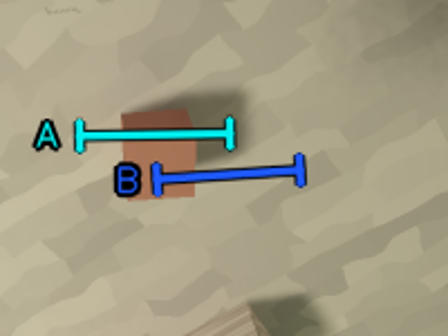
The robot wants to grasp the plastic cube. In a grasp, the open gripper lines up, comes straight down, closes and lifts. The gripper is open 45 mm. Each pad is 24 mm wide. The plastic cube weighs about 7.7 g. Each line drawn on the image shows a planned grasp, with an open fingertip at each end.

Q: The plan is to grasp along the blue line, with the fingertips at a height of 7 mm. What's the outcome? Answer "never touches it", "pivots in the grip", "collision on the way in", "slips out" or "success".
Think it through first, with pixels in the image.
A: Open fingertips: (157, 179) and (299, 170)
Way in: a finger hits the plastic cube at (158, 161).
Answer: collision on the way in
